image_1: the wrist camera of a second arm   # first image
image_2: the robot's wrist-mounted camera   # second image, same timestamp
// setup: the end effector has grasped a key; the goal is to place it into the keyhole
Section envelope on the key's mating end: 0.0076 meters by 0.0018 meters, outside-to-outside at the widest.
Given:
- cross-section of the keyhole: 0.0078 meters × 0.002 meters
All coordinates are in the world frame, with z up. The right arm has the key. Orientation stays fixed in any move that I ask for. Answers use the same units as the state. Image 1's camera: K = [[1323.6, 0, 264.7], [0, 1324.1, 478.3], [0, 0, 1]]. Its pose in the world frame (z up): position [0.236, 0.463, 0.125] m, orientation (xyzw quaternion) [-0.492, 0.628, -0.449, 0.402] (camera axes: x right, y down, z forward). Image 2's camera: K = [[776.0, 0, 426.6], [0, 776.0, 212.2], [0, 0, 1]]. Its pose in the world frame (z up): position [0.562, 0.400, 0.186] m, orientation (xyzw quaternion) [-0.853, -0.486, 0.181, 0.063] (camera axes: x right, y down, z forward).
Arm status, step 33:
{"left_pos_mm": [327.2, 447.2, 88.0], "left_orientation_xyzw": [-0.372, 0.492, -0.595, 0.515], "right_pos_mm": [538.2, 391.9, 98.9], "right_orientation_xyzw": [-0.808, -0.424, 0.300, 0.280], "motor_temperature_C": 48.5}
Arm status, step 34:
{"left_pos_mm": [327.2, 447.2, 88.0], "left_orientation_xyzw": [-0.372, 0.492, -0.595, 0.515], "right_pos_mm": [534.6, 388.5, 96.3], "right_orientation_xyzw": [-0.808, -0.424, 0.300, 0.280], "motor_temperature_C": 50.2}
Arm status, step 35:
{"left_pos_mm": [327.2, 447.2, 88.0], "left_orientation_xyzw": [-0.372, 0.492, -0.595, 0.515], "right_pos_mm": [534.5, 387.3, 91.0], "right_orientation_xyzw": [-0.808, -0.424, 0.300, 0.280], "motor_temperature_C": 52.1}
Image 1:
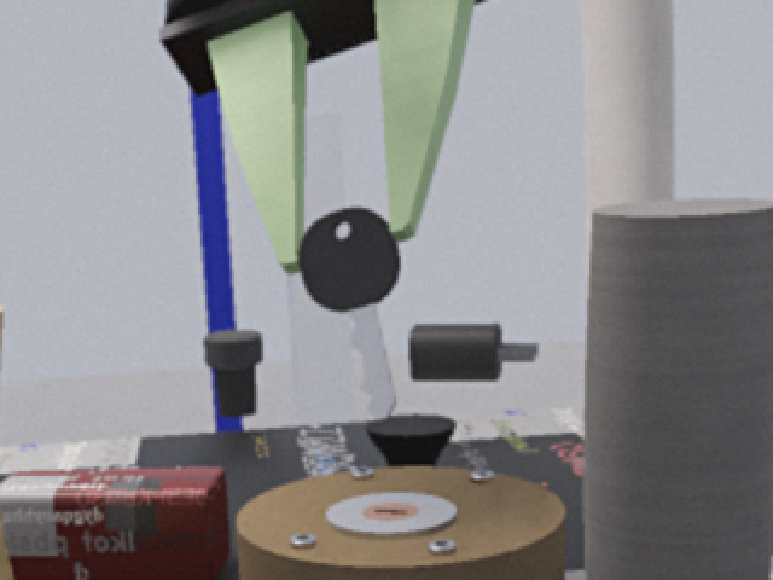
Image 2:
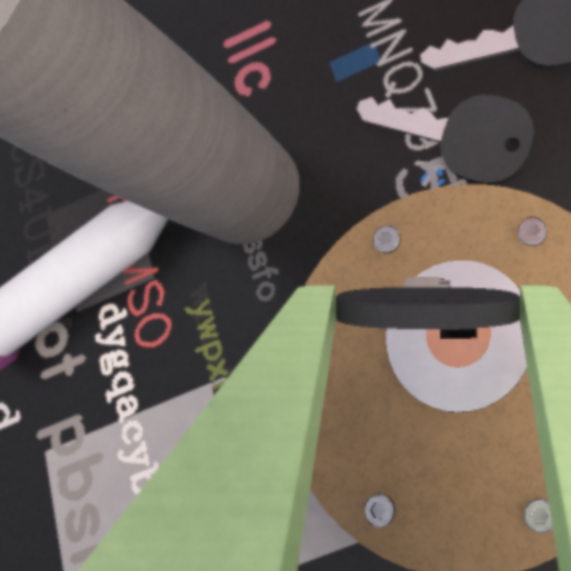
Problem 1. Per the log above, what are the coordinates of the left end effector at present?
[327.2, 447.2, 88.0]
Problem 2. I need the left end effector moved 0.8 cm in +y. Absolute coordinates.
[327.2, 455.2, 88.0]
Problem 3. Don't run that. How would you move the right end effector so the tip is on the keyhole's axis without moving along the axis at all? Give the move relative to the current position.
[5.4, -2.5, 0.0]
